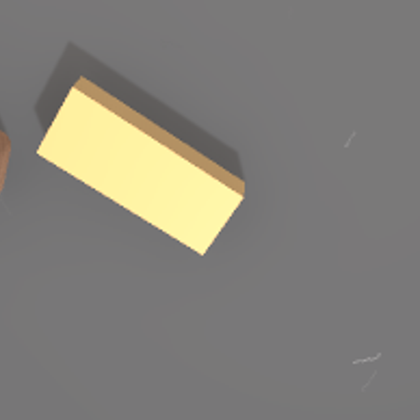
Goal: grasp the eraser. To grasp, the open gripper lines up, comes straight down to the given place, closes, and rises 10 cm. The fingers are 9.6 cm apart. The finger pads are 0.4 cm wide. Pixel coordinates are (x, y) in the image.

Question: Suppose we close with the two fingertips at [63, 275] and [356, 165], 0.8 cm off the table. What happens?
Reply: It slips out as the fingers close.
